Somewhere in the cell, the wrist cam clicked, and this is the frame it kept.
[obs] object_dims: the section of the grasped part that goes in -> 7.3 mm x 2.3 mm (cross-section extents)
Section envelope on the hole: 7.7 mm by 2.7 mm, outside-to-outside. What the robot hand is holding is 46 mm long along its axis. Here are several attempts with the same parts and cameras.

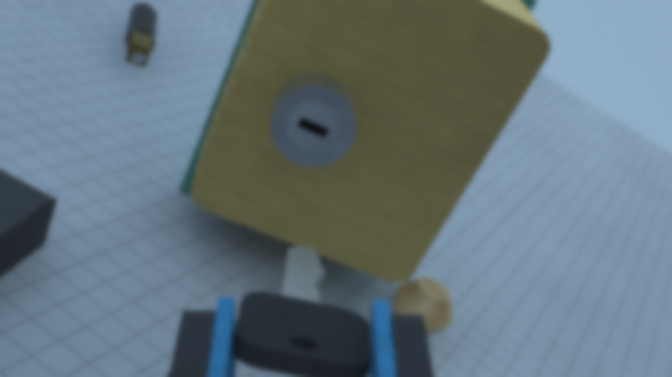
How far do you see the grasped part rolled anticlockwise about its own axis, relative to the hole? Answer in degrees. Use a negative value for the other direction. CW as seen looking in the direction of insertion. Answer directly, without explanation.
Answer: 12
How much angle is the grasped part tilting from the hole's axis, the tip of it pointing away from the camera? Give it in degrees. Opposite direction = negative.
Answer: 12
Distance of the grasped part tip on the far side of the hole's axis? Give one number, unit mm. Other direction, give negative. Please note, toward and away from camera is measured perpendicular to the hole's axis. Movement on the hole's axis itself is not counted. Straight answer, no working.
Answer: -1.7
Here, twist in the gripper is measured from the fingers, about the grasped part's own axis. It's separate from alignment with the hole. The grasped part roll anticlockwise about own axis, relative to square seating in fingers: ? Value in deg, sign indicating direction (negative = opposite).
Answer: -11
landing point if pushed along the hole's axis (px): [310, 120]

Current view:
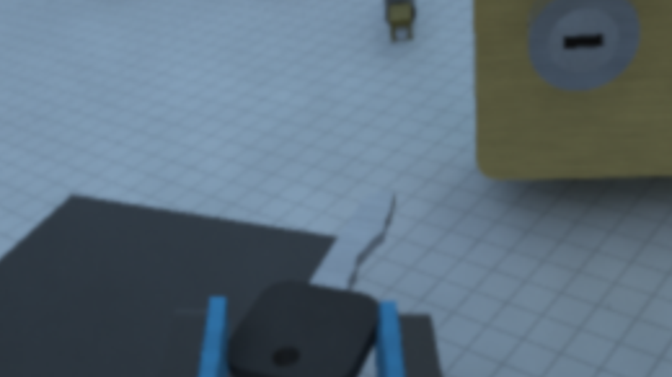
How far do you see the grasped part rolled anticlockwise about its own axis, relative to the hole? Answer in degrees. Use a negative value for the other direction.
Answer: -1
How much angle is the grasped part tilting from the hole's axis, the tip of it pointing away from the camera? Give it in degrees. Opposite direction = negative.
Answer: -1
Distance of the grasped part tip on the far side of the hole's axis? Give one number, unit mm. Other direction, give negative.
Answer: 7.1
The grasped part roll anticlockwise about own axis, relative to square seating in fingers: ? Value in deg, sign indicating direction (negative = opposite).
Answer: 10
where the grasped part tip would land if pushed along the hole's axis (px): [414, 75]

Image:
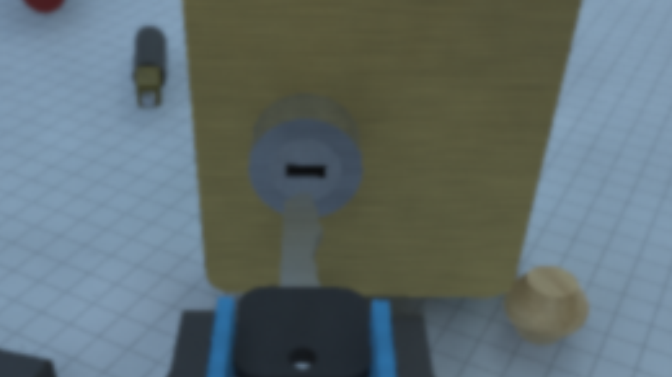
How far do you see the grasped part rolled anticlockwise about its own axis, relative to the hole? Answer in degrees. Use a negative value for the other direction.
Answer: 0
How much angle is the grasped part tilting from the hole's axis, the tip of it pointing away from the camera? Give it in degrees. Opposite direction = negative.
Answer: 0
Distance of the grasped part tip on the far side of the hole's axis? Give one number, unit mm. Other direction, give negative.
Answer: 0.0
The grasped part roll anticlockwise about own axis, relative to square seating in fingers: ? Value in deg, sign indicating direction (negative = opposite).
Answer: 0
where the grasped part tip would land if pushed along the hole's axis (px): [305, 170]

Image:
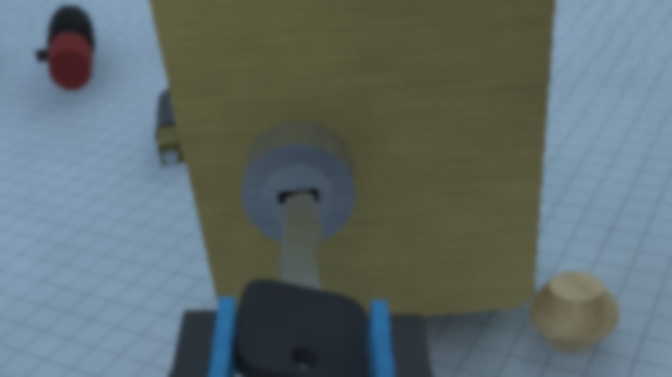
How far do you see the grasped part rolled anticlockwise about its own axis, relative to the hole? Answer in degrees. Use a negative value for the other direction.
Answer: -21
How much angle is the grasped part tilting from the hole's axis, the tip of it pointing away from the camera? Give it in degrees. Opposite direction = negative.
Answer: -4
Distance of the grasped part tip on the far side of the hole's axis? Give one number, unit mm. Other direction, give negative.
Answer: -3.1
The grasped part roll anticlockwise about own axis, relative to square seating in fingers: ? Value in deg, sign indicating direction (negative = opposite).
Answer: -14
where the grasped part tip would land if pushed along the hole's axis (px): [306, 182]

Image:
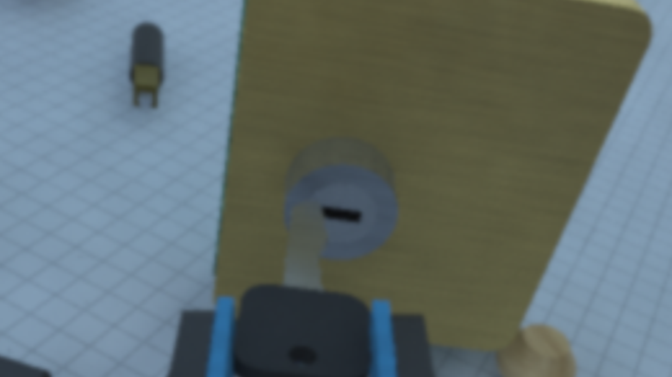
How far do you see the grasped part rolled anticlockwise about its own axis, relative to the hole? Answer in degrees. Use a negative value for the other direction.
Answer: 2
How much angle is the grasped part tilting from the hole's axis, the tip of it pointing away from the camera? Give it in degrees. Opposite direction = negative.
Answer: 3
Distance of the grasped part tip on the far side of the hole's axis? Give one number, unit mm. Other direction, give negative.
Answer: -4.4
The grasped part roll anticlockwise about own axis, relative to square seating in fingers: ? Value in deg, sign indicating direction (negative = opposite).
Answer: -6
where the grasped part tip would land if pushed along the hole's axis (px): [312, 195]

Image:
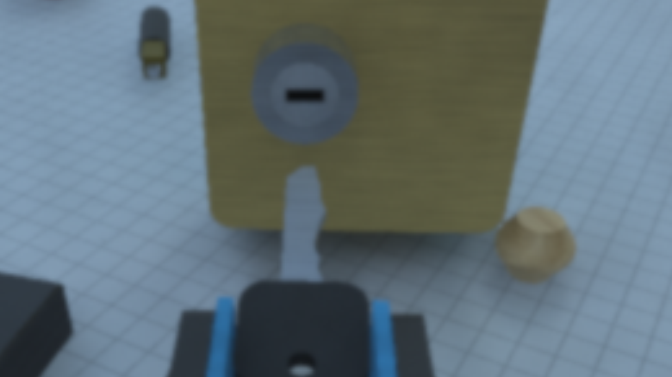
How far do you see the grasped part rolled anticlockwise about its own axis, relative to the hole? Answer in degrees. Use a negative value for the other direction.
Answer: 0
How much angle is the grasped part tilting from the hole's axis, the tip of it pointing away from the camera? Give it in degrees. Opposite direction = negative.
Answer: -11
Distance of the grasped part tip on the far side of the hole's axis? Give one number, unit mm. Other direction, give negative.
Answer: 1.4
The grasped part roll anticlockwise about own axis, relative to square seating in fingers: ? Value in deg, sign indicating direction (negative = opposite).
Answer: 0
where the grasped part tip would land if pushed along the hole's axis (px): [309, 102]

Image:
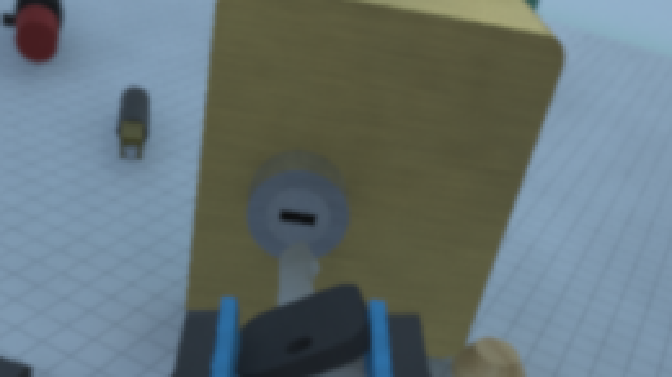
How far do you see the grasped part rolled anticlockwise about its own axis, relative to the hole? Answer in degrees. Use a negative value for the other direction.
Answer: 31
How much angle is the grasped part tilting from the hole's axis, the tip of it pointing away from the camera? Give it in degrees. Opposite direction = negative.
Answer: 9
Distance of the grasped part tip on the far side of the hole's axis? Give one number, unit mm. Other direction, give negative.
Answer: -4.5
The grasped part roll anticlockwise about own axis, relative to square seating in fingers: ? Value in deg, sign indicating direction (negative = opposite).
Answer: 23
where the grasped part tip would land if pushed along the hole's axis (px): [301, 198]

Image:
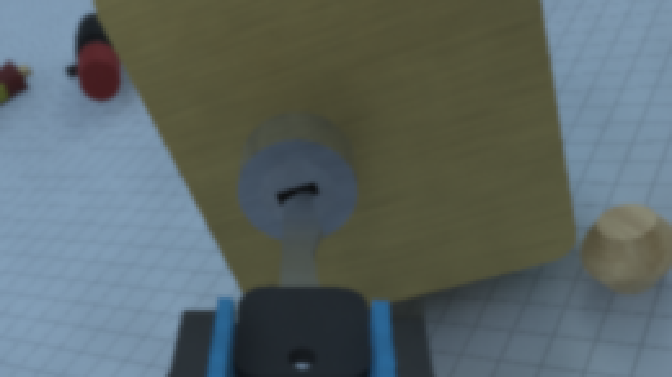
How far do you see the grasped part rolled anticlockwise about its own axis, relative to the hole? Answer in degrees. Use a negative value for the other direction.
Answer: -20
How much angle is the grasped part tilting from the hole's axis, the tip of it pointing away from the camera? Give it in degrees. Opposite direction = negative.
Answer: 0
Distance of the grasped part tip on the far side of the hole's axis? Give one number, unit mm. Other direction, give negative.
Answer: 0.9
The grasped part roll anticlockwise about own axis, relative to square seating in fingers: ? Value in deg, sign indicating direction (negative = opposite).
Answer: 0
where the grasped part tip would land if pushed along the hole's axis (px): [305, 197]
